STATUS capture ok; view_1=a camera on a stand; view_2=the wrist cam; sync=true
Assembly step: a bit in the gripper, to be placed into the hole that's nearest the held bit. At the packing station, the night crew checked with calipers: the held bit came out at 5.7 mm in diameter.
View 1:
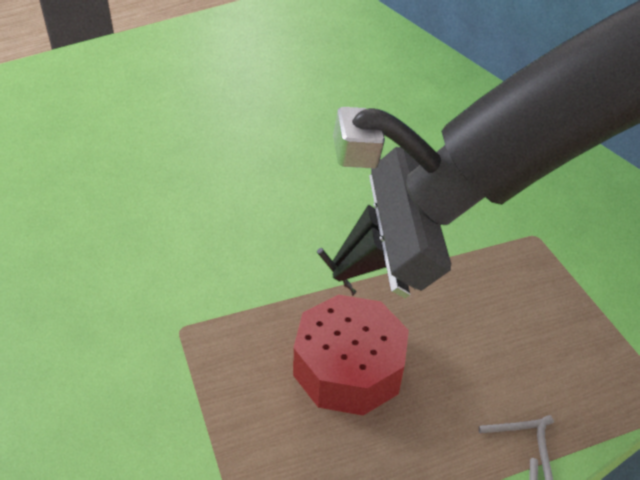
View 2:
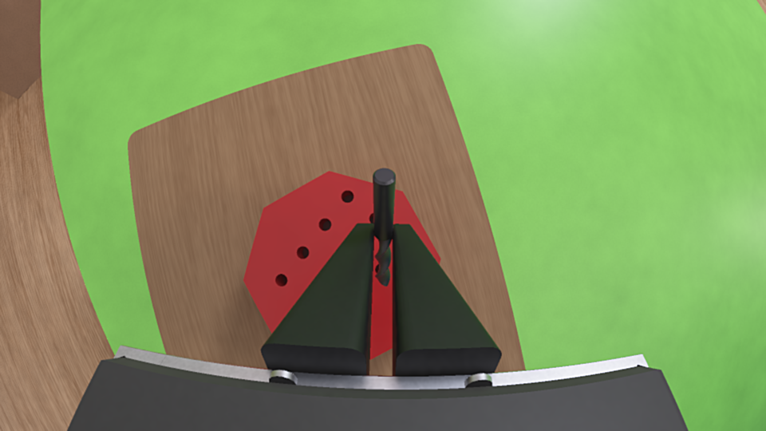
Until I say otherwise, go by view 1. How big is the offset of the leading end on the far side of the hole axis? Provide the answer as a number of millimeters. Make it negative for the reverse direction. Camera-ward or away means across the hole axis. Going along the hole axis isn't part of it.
0.4
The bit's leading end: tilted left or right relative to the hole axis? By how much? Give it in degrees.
Right, 30°
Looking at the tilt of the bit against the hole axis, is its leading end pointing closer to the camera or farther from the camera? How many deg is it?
Farther, 7°
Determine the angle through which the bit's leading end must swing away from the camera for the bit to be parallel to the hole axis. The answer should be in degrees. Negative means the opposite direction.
-7
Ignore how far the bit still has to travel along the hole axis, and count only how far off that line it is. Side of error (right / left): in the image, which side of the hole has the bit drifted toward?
Right
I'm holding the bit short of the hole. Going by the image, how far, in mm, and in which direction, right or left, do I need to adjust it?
2.8 mm, left
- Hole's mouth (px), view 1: (348, 319)
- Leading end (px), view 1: (354, 293)
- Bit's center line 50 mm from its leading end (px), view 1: (324, 257)
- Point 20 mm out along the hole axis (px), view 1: (349, 303)
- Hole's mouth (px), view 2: (381, 269)
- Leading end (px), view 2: (382, 280)
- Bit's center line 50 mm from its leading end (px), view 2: (384, 196)
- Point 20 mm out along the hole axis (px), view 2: (382, 271)
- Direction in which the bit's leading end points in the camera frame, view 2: [-0.01, 0.59, 0.81]
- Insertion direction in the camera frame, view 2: [-0.02, 0.10, 0.99]
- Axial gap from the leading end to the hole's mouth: 33.0 mm
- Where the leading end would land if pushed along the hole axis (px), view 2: (381, 275)
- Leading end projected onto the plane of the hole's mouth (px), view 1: (351, 319)
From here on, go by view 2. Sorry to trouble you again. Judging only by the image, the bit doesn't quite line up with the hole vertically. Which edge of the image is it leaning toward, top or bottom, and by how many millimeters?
Bottom, 2.8 mm
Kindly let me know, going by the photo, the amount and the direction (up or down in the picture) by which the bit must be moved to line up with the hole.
Up, 2.8 mm
